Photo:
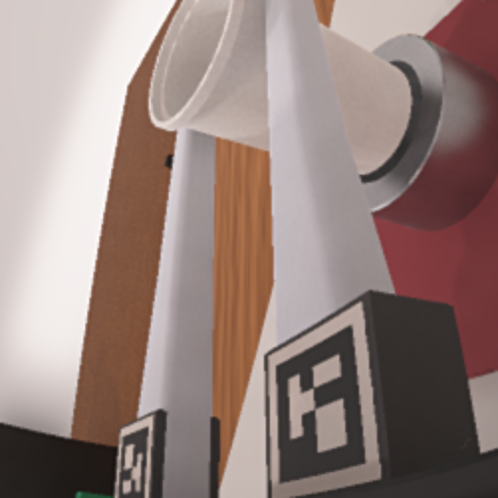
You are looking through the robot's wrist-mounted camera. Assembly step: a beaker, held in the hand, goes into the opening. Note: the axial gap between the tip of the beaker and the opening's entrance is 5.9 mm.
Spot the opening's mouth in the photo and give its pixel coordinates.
(378, 120)

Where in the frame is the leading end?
(369, 119)

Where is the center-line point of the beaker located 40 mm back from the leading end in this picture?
(210, 52)

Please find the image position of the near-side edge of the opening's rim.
(414, 134)

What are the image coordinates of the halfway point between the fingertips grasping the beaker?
(238, 31)

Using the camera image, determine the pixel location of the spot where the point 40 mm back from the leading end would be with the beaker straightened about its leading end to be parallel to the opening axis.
(204, 53)

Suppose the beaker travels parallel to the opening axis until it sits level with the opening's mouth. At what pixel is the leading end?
(390, 127)

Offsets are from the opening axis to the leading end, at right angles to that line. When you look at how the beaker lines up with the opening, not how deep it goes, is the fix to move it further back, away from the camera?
Yes

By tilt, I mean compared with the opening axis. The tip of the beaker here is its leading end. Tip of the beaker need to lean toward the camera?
Yes
